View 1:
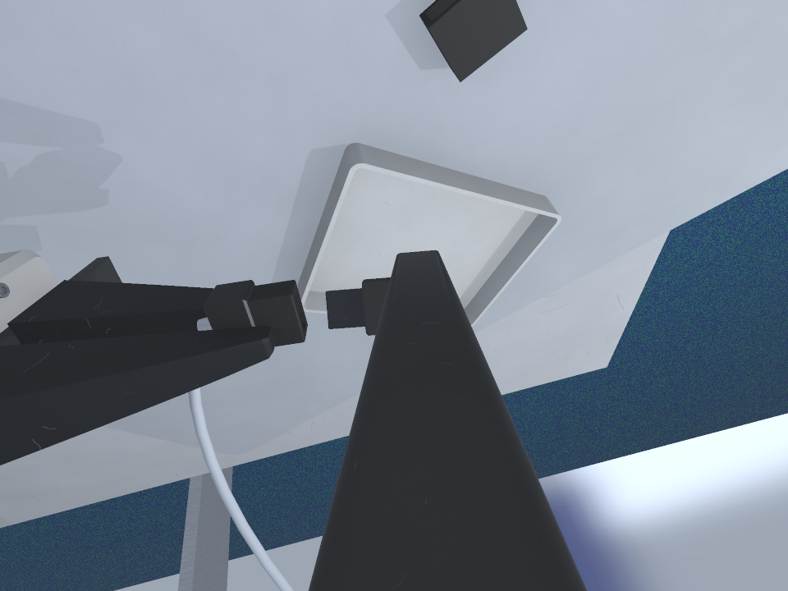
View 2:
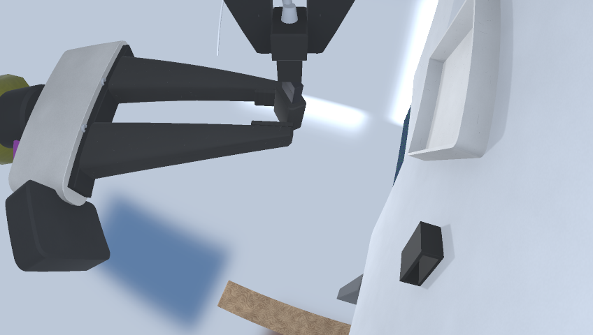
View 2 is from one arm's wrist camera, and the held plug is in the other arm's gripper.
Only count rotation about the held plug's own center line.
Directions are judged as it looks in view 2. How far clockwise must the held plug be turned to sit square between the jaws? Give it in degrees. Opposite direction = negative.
27
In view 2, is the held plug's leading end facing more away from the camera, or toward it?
toward
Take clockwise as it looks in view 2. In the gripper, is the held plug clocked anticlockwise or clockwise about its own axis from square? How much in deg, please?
anticlockwise, 27 degrees
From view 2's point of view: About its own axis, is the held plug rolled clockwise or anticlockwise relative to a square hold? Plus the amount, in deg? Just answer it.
anticlockwise, 27 degrees
